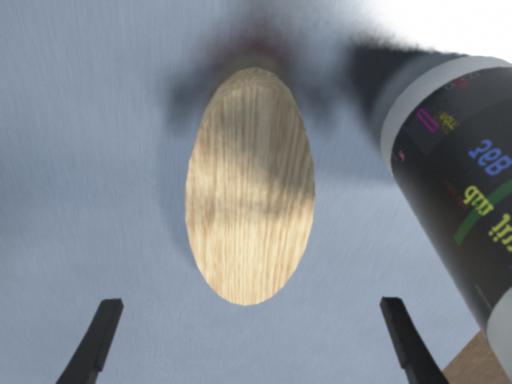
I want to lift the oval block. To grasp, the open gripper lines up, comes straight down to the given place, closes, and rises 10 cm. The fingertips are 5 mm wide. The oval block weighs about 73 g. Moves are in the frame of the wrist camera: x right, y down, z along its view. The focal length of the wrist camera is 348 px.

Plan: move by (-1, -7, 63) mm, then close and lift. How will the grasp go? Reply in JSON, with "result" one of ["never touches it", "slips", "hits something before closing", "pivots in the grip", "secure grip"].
{"result": "secure grip"}
